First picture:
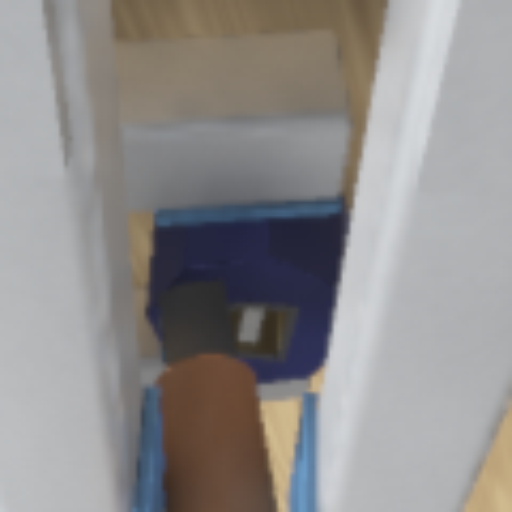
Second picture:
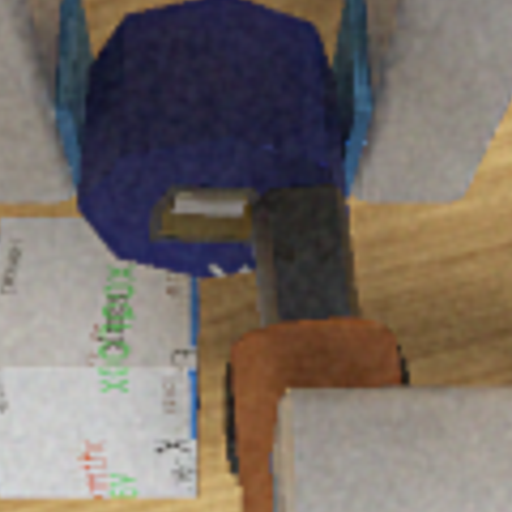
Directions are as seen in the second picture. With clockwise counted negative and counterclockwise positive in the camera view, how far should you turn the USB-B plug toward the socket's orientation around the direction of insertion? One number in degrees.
-7°

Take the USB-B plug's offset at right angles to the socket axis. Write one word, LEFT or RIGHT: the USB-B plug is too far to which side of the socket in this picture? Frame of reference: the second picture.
RIGHT

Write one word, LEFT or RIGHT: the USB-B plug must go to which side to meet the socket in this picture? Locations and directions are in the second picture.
LEFT

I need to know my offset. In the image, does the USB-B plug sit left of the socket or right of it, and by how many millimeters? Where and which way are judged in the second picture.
Right of it, 8.0 mm

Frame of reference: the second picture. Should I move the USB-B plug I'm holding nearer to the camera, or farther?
I should move it farther.

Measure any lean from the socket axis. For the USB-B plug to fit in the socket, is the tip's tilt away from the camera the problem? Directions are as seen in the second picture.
No

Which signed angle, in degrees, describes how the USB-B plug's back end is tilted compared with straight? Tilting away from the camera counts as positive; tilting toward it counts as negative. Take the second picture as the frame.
+10°

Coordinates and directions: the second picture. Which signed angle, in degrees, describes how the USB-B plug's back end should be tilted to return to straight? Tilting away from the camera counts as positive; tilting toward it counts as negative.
-10°
